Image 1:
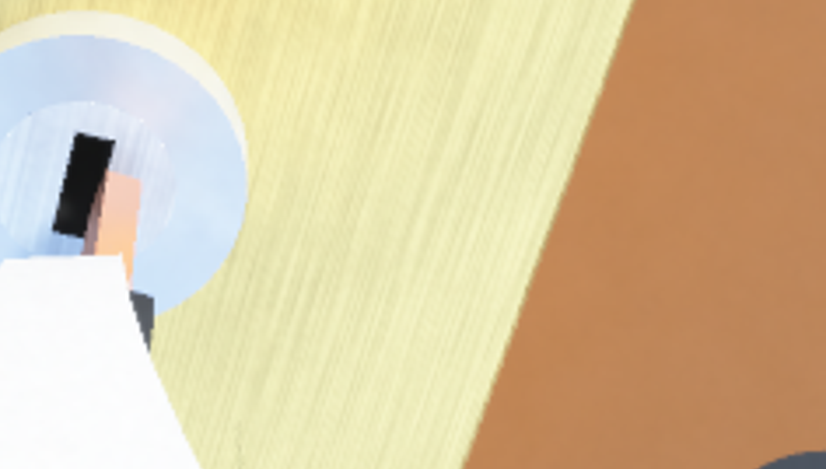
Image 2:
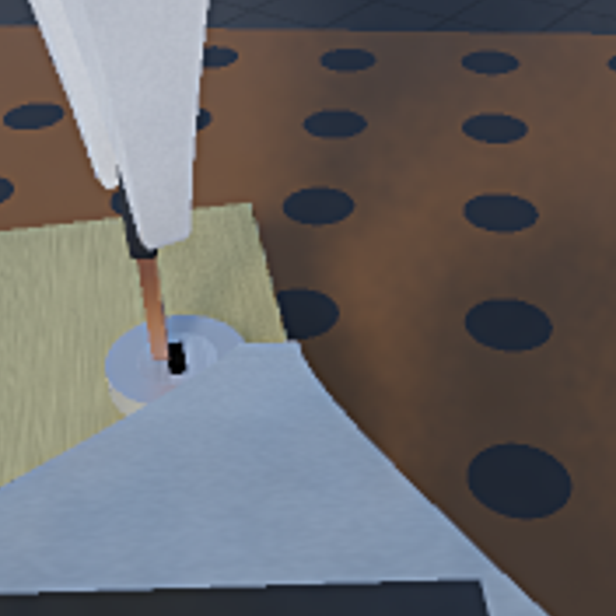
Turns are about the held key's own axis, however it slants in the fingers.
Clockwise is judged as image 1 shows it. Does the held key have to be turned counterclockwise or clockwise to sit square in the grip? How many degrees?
19° counterclockwise
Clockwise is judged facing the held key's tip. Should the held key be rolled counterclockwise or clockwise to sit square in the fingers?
Clockwise
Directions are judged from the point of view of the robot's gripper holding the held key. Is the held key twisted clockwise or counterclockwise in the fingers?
Clockwise
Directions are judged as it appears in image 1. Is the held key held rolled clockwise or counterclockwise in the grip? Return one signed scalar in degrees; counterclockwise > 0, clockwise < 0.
-19
